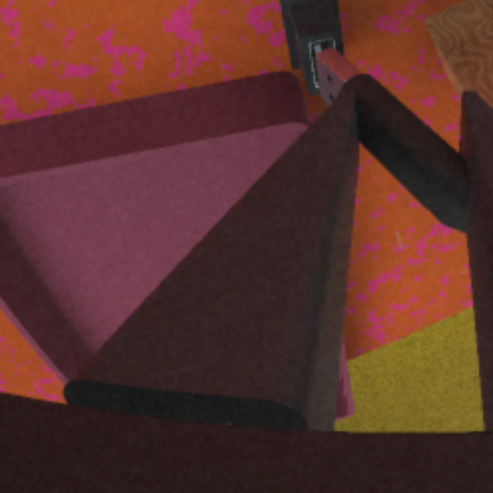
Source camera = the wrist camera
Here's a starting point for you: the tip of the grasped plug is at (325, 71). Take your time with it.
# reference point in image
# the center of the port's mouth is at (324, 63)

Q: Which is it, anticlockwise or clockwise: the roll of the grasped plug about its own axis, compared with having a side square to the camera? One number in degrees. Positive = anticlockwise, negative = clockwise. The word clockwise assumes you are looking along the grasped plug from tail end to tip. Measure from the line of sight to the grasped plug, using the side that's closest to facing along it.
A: -31
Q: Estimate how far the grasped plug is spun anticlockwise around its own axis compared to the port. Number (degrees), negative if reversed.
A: -2
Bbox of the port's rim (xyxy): [309, 38, 338, 87]
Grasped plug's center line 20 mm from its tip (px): (378, 121)
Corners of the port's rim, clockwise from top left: (309, 43), (332, 38), (338, 82), (316, 87)
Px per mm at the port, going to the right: 4.5
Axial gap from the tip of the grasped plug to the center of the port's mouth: 3 mm
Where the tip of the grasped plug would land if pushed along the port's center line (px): (323, 63)
